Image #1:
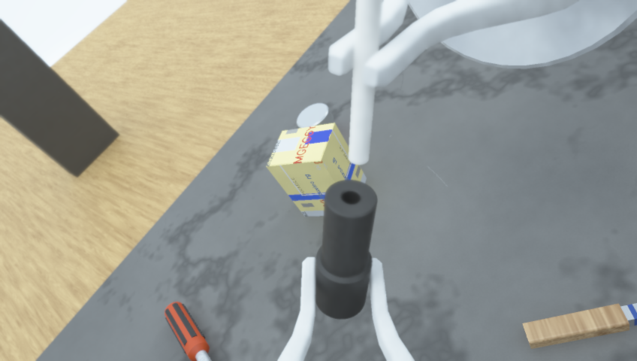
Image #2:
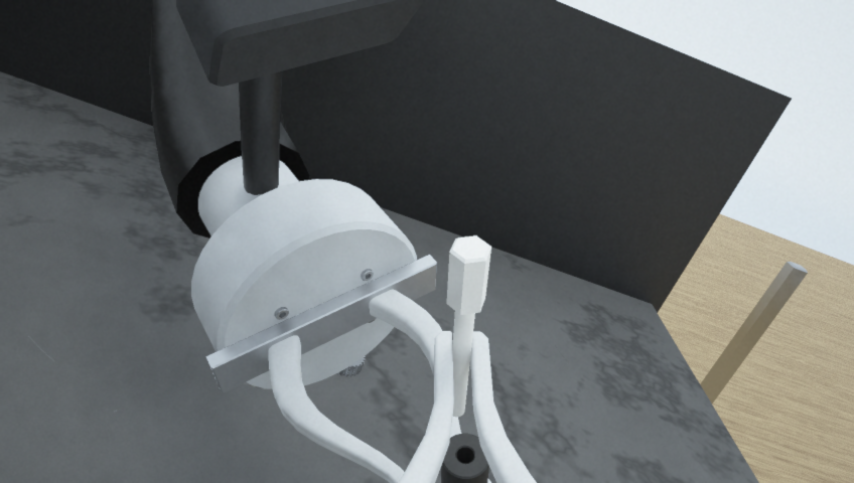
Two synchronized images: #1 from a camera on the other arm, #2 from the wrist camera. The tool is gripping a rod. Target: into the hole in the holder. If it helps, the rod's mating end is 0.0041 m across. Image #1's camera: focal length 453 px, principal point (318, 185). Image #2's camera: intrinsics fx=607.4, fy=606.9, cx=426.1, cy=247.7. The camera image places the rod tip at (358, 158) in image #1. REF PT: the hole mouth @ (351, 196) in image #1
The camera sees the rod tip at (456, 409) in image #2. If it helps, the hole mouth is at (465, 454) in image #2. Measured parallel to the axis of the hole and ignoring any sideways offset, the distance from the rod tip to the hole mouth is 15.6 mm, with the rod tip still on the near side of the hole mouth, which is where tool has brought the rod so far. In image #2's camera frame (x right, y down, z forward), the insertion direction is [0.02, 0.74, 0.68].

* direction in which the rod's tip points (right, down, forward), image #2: [-0.02, 0.74, 0.67]

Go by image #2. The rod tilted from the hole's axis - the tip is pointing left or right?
left

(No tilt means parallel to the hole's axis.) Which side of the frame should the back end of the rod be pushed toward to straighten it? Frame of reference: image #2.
Left

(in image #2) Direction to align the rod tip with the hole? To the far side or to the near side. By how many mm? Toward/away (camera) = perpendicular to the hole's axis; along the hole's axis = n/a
near side, 3 mm

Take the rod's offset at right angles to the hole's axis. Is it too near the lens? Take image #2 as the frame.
No
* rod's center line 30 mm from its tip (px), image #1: (368, 15)
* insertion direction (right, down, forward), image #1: [-0.03, 0.72, 0.70]
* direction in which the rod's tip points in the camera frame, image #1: [0.01, 0.73, 0.68]
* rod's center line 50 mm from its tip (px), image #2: (469, 259)
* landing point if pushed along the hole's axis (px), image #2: (455, 443)
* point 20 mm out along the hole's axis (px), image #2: (467, 411)

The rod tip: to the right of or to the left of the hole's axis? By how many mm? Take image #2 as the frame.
left, 3 mm

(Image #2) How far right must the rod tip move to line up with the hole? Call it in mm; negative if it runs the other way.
3
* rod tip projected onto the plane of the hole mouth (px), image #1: (352, 209)

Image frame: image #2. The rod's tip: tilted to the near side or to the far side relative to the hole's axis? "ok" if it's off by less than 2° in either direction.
ok

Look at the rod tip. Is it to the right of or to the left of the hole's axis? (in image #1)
right
